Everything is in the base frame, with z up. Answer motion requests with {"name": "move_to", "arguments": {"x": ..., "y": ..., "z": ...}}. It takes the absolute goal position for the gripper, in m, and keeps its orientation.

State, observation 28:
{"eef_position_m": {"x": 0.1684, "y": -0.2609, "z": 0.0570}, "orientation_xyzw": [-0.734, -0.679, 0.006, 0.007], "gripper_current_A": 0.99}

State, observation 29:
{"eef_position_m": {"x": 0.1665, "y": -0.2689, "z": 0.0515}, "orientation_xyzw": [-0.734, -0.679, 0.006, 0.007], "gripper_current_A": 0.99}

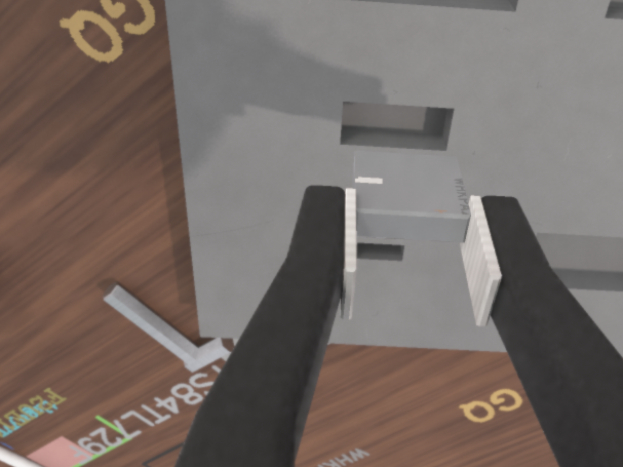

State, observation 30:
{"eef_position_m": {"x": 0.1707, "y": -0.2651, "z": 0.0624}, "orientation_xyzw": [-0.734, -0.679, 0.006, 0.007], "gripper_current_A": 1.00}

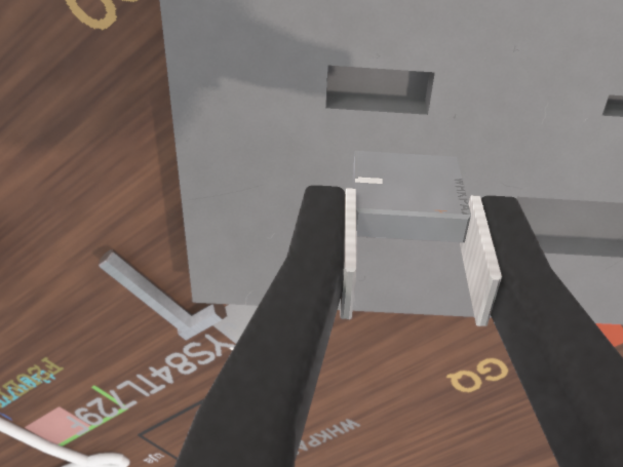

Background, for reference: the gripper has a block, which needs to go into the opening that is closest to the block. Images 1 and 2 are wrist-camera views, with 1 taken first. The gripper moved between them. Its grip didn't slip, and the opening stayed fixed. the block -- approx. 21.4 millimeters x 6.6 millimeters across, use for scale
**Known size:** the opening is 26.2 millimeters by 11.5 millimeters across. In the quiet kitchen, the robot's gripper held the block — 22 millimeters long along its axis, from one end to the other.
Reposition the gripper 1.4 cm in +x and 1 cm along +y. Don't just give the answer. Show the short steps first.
Now at {"x": 0.1707, "y": -0.2651, "z": 0.0624}
Move by {"x": 0.0140, "y": 0.0100, "z": 0.0000}
x: 0.1707 + 0.0140 = 0.1847
y: -0.2651 + 0.0100 = -0.2551
z: 0.0624 + 0.0000 = 0.0624
Final answer: {"name": "move_to", "arguments": {"x": 0.1847, "y": -0.2551, "z": 0.0624}}
